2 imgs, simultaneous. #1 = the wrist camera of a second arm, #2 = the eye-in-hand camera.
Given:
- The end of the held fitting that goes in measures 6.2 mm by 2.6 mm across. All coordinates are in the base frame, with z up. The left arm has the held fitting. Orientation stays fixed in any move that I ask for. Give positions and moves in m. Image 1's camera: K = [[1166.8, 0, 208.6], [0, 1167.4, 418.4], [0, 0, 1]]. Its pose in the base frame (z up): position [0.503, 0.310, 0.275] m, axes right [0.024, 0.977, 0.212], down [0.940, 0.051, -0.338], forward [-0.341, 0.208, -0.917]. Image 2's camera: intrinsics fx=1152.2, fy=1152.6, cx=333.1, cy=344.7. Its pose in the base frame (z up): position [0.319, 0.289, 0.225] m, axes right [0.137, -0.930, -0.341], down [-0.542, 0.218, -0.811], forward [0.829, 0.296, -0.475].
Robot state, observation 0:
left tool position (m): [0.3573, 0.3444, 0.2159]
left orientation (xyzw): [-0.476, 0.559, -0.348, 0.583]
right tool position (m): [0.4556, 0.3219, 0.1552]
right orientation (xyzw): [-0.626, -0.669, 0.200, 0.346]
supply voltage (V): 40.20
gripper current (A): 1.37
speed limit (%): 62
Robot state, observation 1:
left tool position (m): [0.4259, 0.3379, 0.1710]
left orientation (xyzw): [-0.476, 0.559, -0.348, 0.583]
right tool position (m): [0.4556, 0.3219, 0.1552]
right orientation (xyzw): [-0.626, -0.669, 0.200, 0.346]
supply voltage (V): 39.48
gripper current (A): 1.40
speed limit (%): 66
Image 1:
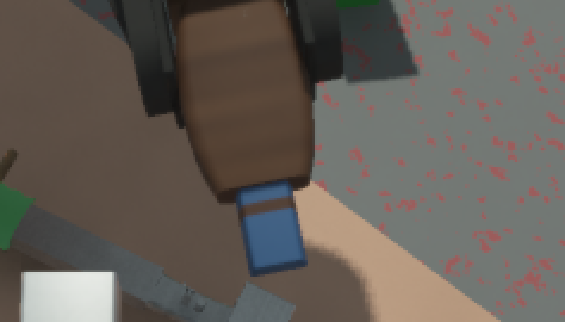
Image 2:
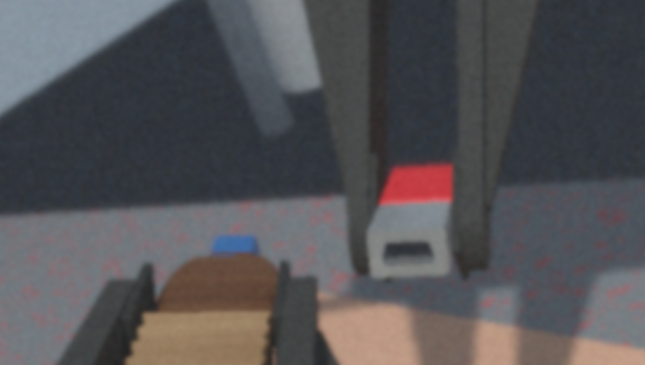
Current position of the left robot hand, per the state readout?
[0.4259, 0.3379, 0.1710]
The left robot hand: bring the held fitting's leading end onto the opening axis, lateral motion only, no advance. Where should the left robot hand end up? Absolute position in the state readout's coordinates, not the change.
[0.4251, 0.3171, 0.1640]
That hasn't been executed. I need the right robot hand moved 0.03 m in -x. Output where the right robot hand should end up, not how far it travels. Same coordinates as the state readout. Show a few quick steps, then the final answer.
Now at [0.4556, 0.3219, 0.1552]
Move by [-0.0300, 0.0000, 0.0000]
x: 0.4556 - 0.0300 = 0.4256
y: 0.3219 + 0.0000 = 0.3219
z: 0.1552 + 0.0000 = 0.1552
Answer: [0.4256, 0.3219, 0.1552]
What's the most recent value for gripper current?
1.40 A
